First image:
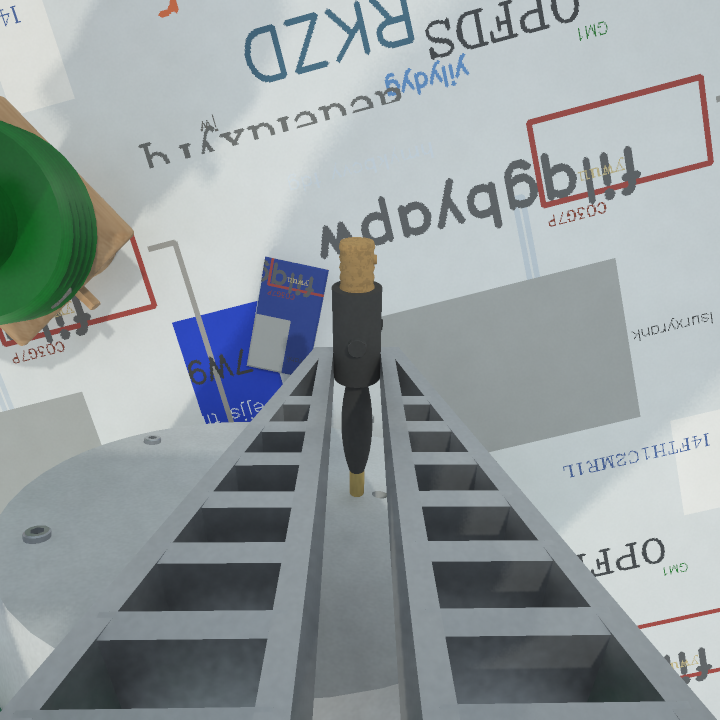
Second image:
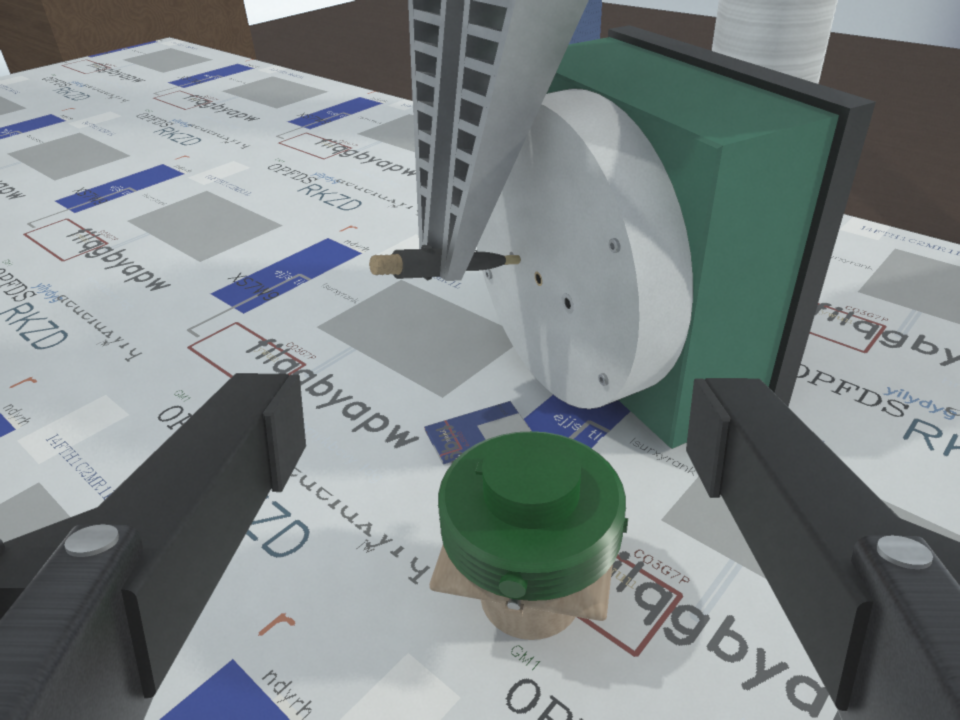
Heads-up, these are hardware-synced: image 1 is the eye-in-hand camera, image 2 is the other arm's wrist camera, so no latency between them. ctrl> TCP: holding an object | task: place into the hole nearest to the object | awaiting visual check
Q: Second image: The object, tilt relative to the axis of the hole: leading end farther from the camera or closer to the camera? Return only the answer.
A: farther
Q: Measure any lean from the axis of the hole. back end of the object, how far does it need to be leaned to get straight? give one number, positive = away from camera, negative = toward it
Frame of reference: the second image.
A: +14.1°
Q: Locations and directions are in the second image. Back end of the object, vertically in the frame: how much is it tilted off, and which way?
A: 11.0°, up
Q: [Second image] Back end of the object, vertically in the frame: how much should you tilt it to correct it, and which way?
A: 11.0°, down
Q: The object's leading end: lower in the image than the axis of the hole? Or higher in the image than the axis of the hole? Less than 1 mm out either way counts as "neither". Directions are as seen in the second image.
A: lower
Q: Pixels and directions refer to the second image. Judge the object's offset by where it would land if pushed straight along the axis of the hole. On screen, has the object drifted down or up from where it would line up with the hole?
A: Down
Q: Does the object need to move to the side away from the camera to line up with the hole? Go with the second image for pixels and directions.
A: Yes
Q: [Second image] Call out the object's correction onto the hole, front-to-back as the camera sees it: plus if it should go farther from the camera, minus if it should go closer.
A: +6.0 mm
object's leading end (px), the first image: (356, 492)
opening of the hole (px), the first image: (379, 494)
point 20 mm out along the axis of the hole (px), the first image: (389, 420)
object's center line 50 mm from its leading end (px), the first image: (357, 309)
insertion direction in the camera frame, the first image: [-0.12, 0.97, 0.19]
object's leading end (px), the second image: (518, 259)
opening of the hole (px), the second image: (512, 256)
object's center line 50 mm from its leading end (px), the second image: (409, 263)
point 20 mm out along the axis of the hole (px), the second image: (468, 269)
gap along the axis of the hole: 0.7 mm
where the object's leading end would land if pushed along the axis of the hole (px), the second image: (519, 259)
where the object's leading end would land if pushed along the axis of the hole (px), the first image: (356, 494)
